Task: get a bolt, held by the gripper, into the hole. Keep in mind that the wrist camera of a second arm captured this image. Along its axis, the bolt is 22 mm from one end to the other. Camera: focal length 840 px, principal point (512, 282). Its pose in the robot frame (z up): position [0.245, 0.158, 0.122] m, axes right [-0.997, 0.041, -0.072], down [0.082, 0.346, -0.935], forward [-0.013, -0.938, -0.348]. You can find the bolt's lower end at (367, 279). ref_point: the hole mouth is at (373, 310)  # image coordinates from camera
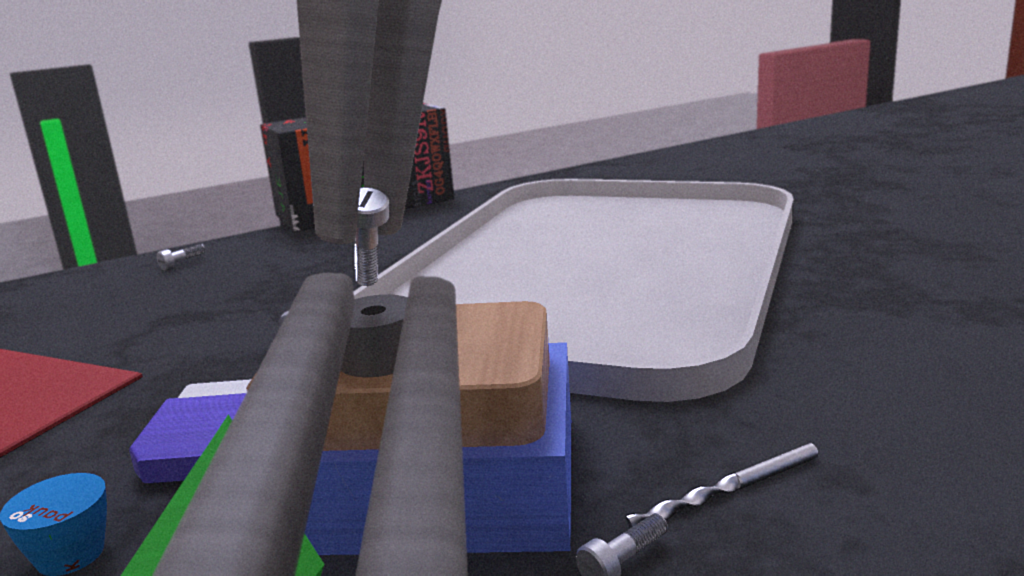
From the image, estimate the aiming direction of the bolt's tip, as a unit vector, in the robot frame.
[0.15, -0.32, -0.94]
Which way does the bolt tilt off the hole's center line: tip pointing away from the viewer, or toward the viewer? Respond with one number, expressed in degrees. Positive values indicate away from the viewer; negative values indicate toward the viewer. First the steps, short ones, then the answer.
If it were straight, the bolt would be seen about 71° from end-on
It's seen about 51° from end-on
Its top leans 71 - 51 = 20° toward the viewer, so its tip points away from the viewer
=> 20
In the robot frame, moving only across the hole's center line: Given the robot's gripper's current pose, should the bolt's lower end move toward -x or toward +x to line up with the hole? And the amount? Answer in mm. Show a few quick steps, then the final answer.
Move to the right ≈ 0.4 mm, along [-0.99, -0.17, 0.00]
Move away from the viewer ≈ 0.3 mm, along [0.17, -0.99, 0.00]
x: 0.4 × -0.99 + 0.3 × 0.17 = -0.3 mm
=> -x, 0.3 mm
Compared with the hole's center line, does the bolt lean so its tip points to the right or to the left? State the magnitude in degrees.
left, 6°
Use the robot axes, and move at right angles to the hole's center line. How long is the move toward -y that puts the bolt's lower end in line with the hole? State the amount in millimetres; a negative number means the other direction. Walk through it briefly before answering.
Move to the right ≈ 0.4 mm, along [-0.99, -0.17, 0.00]
Move away from the viewer ≈ 0.3 mm, along [0.17, -0.99, 0.00]
y: 0.4 × -0.17 + 0.3 × -0.99 = -0.4 mm
=> 0.4
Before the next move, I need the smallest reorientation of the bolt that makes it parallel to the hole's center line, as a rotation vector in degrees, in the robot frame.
[19, 9, 0]
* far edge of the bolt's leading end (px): (366, 273)
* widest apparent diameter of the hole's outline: 26 px
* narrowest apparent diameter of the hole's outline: 9 px
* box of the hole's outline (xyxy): [360, 305, 386, 315]
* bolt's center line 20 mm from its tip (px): (366, 205)
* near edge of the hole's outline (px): (374, 314)
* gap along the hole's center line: 7.6 mm
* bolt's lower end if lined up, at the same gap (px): (368, 279)
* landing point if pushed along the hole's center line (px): (371, 311)
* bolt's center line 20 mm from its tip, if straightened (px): (354, 193)
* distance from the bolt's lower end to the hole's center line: 0.6 mm
